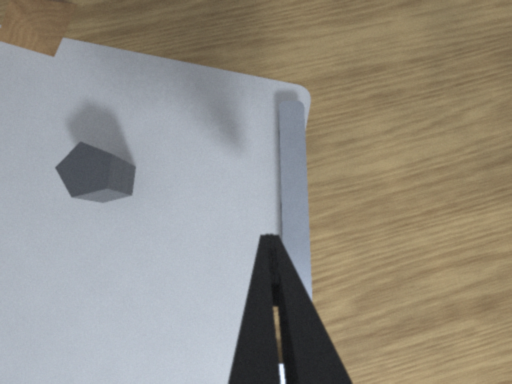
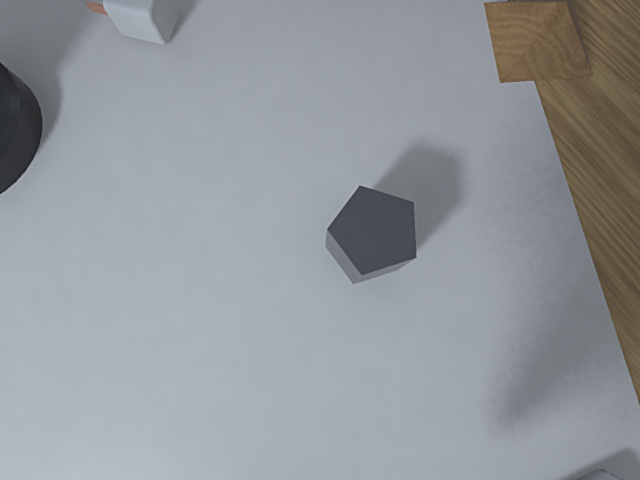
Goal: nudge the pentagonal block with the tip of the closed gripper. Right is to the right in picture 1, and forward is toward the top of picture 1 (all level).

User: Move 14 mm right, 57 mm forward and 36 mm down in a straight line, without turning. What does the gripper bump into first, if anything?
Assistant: Nothing
